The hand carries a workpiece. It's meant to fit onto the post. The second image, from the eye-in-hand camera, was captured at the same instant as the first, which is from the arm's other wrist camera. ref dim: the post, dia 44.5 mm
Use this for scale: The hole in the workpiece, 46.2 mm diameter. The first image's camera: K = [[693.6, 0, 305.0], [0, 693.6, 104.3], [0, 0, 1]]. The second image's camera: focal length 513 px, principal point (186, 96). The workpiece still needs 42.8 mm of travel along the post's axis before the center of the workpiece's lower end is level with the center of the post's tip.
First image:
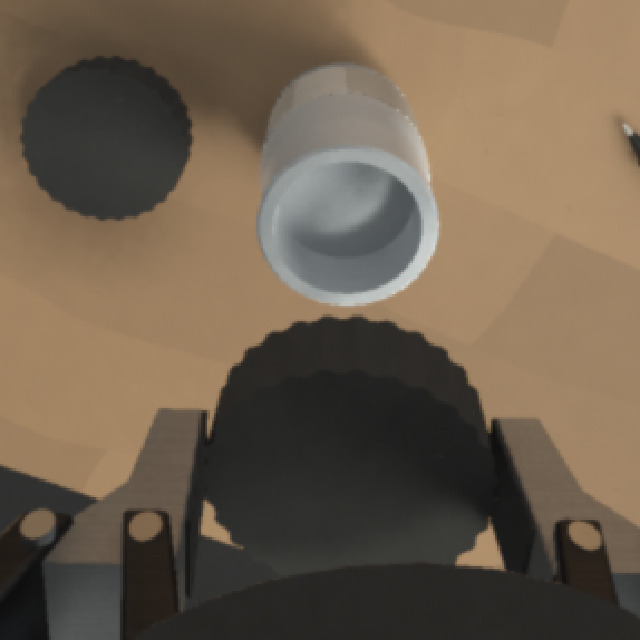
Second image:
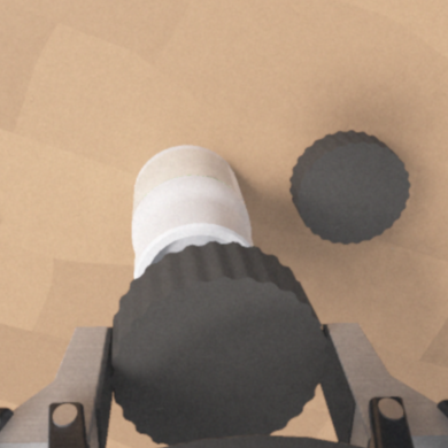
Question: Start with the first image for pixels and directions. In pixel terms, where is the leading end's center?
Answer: (348, 426)

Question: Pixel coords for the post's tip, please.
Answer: (347, 230)

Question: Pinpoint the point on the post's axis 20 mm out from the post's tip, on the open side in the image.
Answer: (350, 277)

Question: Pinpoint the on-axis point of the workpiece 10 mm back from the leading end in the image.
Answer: (347, 469)

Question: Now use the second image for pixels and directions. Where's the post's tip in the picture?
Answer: (198, 279)

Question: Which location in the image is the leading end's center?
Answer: (211, 327)

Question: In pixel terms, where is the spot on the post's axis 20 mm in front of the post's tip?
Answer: (203, 321)

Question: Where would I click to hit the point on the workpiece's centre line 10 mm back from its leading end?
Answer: (218, 357)

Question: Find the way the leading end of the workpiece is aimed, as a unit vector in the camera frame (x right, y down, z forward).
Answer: [-0.12, -0.30, 0.95]

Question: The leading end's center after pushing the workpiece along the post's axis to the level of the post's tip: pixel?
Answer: (197, 234)

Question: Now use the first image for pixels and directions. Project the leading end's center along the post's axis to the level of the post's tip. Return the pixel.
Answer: (343, 294)

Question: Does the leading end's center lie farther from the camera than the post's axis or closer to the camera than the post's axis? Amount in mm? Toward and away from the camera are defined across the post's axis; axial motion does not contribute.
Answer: farther, 18 mm

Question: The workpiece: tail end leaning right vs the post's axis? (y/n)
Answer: no

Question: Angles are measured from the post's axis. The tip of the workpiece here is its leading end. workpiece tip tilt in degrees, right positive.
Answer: 3
